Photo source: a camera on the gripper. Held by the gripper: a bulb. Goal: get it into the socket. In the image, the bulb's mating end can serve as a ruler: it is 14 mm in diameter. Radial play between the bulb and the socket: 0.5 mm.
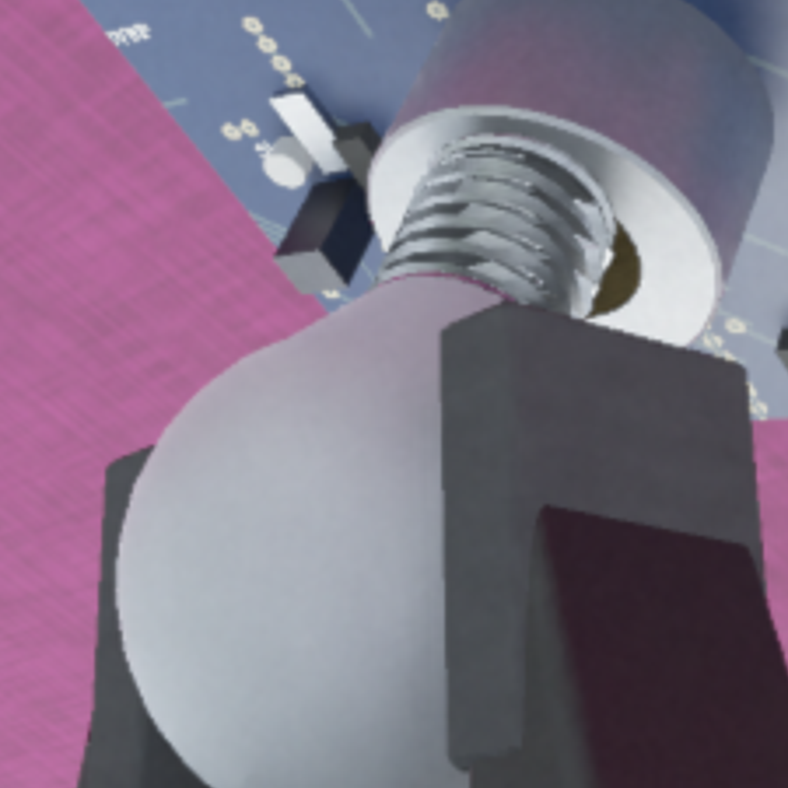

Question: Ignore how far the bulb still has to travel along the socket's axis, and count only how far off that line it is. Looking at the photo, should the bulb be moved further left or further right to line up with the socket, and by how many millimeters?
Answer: Further right, 2.3 mm
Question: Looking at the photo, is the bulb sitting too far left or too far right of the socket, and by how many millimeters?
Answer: Too far left, 2.3 mm
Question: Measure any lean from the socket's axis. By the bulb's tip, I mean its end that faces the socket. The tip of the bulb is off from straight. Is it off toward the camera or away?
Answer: away
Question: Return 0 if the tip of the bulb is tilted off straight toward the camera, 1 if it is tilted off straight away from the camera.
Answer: 1
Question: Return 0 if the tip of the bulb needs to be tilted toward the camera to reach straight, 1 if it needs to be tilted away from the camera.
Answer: 0
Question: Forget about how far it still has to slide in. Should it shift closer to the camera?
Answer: No
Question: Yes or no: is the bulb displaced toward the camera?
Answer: Yes
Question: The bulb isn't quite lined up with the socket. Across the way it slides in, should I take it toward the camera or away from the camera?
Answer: away
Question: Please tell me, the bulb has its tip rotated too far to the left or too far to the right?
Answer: Too far to the left.
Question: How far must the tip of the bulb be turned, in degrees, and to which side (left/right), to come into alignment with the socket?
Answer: 2 degrees, right
